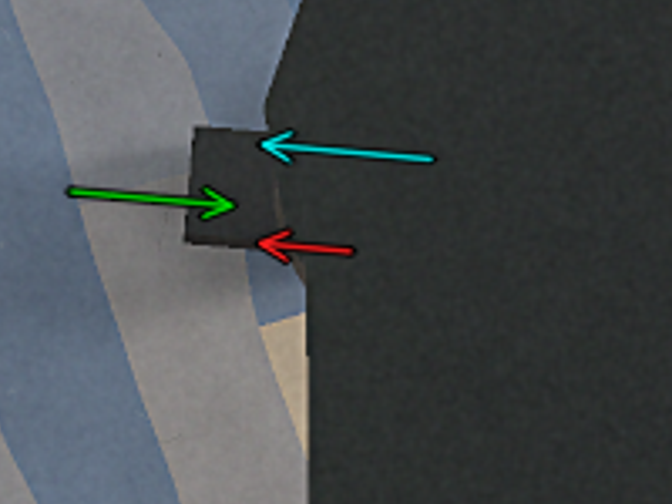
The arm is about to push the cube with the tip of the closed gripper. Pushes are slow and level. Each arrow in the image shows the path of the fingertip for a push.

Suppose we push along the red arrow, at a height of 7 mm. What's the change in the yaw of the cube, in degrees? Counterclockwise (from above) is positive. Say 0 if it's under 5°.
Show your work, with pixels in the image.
The push goes from (351, 251) to (260, 243).
In the image, it goes mostly left.
The center of mass is at (240, 191).
The push's line passes below the center of mass.
Pushing left, below the center of mass, turns it clockwise.
Answer: -23
